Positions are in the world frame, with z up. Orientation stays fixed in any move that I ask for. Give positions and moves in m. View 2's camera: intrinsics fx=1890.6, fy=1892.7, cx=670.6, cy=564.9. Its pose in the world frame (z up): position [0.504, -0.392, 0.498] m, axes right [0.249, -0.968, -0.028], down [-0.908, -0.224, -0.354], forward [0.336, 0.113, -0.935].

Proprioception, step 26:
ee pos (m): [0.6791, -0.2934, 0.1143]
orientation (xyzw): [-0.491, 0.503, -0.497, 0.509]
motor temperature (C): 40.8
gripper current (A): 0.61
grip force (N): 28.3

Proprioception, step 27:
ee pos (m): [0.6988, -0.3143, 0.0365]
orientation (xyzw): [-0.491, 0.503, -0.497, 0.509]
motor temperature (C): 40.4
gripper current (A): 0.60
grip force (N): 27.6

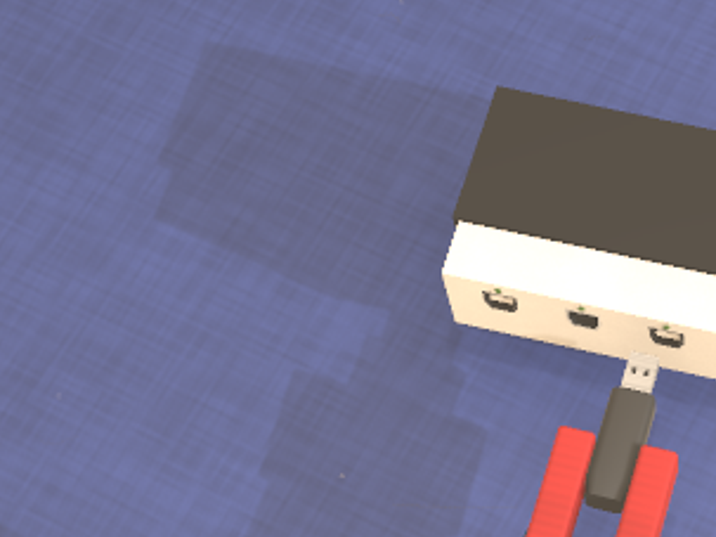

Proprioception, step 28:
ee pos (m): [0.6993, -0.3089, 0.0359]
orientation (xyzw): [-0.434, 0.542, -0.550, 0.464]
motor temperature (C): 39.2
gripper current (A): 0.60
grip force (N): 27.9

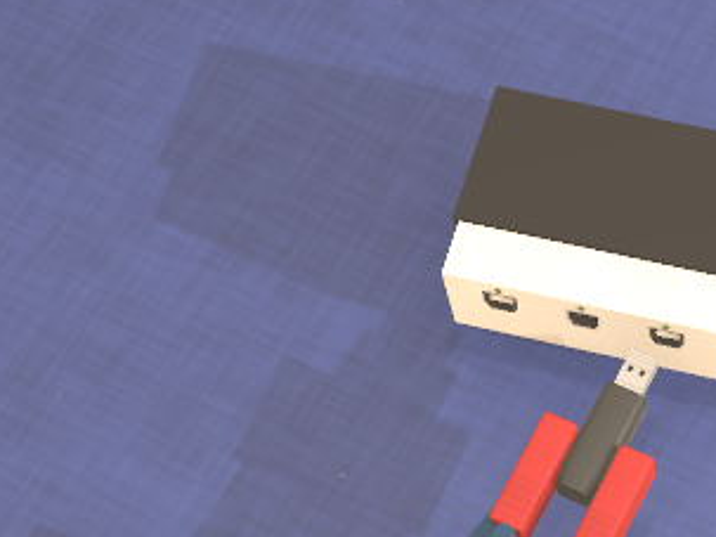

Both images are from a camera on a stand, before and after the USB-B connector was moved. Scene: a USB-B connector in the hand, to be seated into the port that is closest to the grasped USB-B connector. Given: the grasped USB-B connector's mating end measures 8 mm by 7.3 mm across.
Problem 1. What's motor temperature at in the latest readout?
39.2 C

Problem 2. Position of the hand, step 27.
[0.6988, -0.3143, 0.0365]

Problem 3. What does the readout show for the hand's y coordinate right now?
-0.3089 m
